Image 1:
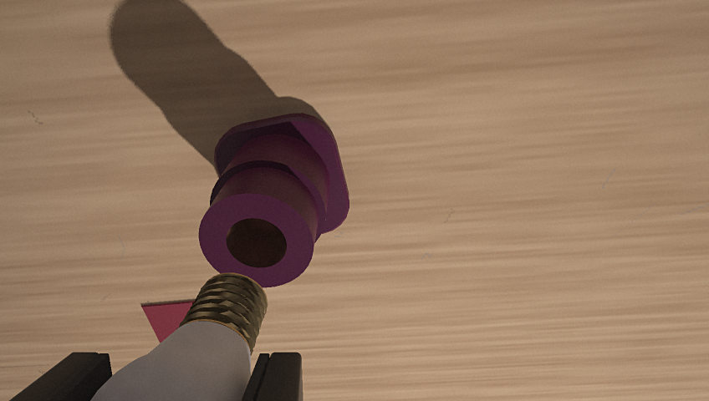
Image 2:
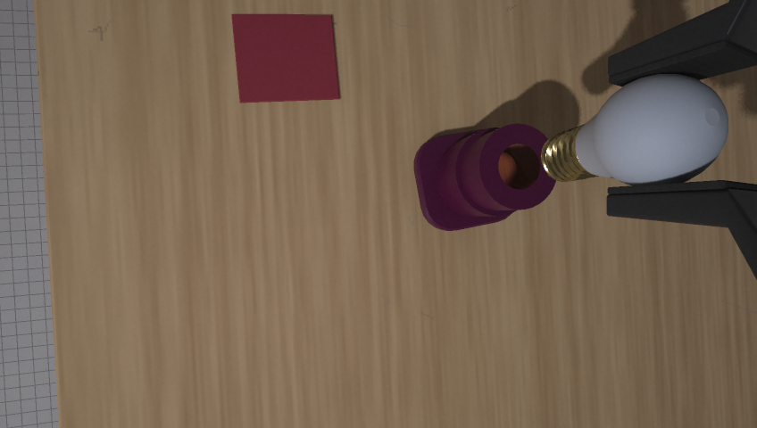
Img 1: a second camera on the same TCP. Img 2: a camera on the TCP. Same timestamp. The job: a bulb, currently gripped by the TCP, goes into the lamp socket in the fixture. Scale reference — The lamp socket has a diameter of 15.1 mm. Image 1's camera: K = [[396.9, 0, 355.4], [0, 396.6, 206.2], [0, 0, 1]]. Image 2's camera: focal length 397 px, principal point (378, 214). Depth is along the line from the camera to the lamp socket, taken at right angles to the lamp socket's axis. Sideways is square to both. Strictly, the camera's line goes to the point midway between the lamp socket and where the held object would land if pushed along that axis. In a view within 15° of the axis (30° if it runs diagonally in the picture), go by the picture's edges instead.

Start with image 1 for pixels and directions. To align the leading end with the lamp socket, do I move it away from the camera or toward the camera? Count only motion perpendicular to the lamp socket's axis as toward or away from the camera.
Away
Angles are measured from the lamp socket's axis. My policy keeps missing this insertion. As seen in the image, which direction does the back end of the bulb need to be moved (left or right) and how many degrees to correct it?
Right, 3 degrees
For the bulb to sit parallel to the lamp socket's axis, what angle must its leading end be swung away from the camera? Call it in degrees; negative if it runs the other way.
-1
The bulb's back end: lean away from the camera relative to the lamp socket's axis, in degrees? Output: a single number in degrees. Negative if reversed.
-1
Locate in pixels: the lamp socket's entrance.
(256, 243)
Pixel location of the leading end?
(235, 297)
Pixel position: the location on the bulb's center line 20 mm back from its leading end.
(196, 380)
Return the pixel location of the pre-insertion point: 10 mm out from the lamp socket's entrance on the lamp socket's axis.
(247, 268)
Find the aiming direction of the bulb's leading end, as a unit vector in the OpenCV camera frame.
[0.04, -0.46, 0.89]
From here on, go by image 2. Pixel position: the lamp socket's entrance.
(519, 166)
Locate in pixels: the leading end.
(561, 158)
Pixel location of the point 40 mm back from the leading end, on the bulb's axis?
(708, 117)
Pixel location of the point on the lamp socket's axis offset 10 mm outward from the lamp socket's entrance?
(537, 162)
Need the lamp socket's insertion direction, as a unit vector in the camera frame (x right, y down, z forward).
[-0.19, 0.01, 0.98]
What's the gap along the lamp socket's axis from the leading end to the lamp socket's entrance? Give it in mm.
20.4 mm
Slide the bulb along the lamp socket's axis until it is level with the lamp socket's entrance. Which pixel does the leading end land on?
(521, 167)
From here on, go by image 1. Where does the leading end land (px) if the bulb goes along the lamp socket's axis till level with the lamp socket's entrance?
(257, 241)
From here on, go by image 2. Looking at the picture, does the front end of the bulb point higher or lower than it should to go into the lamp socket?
lower
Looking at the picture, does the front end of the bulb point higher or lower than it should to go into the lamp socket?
lower
